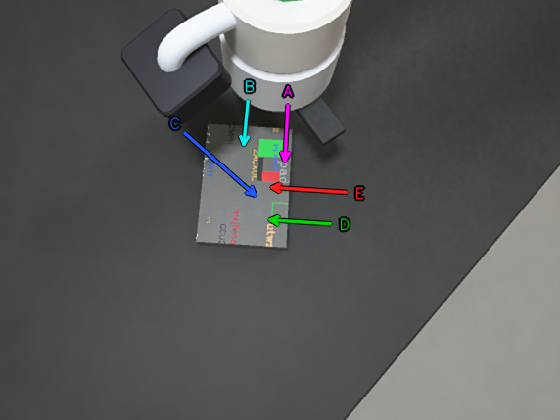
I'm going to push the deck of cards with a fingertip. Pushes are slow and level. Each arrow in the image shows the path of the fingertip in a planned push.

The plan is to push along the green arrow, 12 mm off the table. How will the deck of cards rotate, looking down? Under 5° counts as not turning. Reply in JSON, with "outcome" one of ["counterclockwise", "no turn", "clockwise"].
{"outcome": "clockwise"}

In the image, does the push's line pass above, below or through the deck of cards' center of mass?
Below it

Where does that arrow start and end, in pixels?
From (330, 223) to (270, 220)
